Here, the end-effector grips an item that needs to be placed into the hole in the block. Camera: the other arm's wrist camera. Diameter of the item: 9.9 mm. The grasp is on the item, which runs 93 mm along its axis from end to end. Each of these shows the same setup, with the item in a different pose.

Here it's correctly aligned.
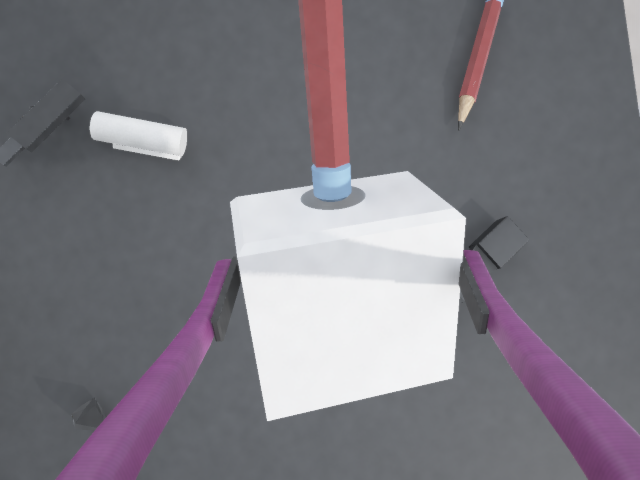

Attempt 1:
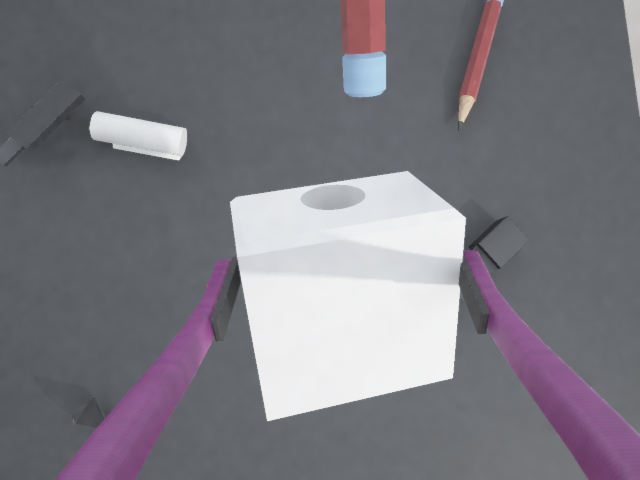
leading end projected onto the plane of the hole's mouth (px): (367, 194)
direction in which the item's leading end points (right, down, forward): [0.07, 0.88, 0.46]

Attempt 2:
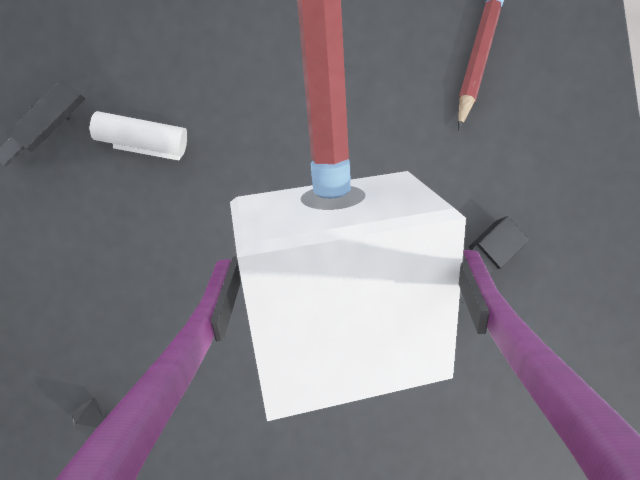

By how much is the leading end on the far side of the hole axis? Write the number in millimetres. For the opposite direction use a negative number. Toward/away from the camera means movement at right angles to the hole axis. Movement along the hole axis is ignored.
0
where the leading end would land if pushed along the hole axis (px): (332, 196)
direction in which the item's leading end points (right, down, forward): [0.08, 0.88, 0.46]

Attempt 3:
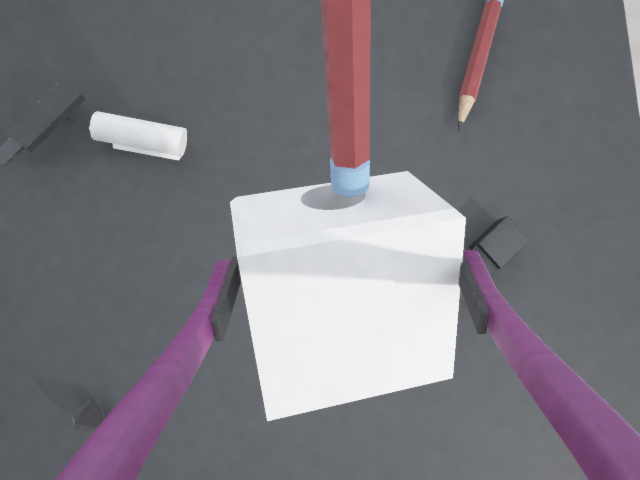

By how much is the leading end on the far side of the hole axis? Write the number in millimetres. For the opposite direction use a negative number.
0
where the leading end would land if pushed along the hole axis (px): (350, 195)
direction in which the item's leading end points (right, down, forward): [0.07, 0.71, 0.70]

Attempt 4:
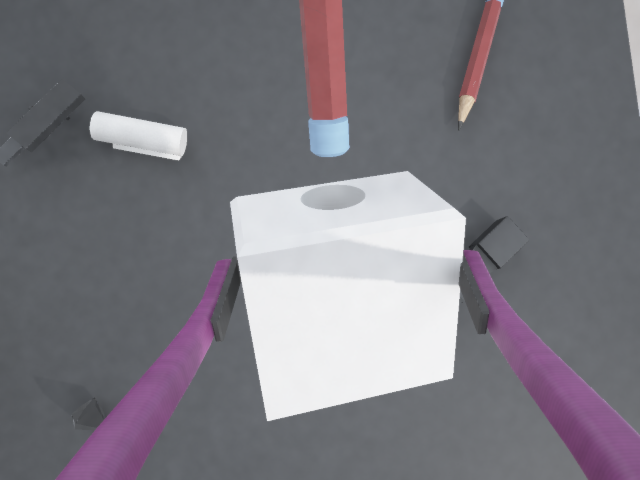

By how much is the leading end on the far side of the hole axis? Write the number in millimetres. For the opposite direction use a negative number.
2
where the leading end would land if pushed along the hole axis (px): (332, 193)
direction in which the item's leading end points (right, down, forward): [0.07, 0.88, 0.46]

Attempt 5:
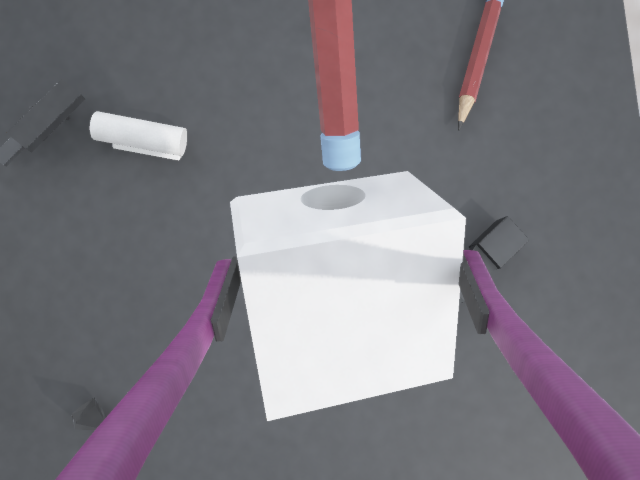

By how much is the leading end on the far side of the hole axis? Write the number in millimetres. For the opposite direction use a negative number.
3
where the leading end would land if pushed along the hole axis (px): (343, 191)
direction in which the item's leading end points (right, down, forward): [0.10, 0.86, 0.50]

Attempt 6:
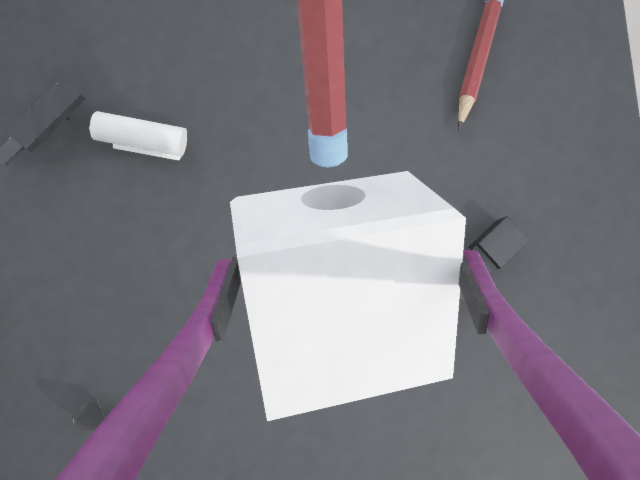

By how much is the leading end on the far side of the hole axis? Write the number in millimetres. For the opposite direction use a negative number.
5
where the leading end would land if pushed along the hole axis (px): (331, 189)
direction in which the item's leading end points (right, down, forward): [0.07, 0.74, 0.67]

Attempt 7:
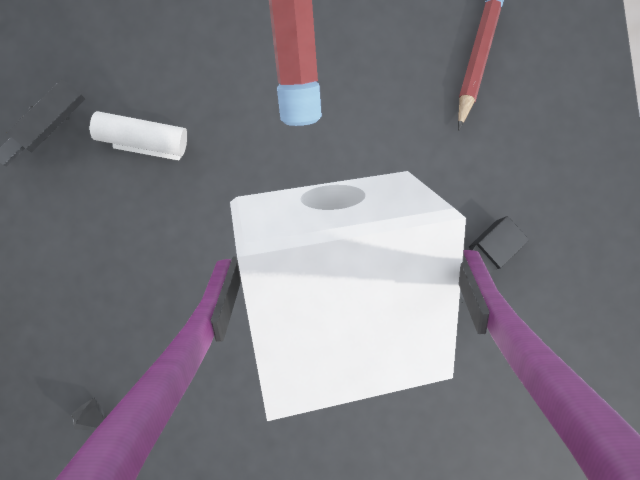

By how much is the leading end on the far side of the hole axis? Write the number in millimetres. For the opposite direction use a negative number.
-1
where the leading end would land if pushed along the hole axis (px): (308, 199)
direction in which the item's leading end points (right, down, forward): [0.07, 0.88, 0.46]
